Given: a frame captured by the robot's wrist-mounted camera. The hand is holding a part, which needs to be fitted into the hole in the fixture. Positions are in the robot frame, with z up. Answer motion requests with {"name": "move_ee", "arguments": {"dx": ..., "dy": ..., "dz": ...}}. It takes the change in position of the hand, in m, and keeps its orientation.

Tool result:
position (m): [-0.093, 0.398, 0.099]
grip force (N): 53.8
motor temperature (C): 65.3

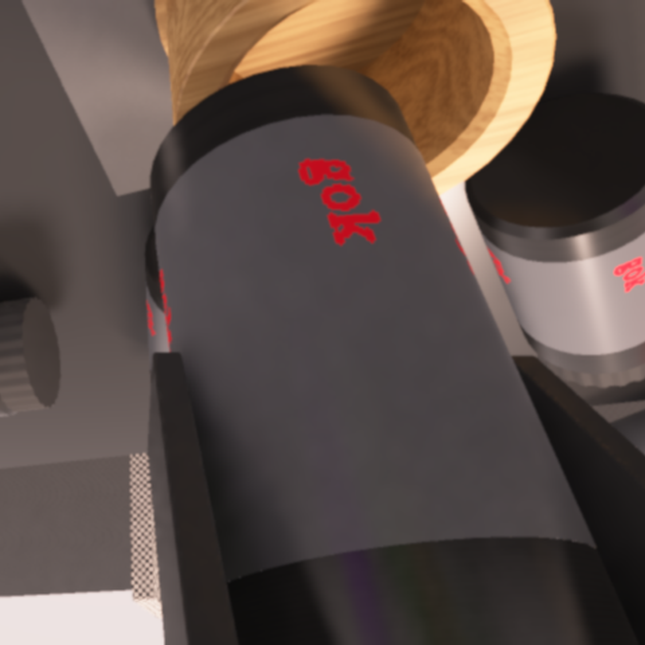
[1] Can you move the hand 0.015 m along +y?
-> {"name": "move_ee", "arguments": {"dx": 0.000, "dy": 0.015, "dz": 0.000}}
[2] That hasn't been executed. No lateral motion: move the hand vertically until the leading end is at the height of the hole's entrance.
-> {"name": "move_ee", "arguments": {"dx": 0.000, "dy": 0.000, "dz": -0.010}}
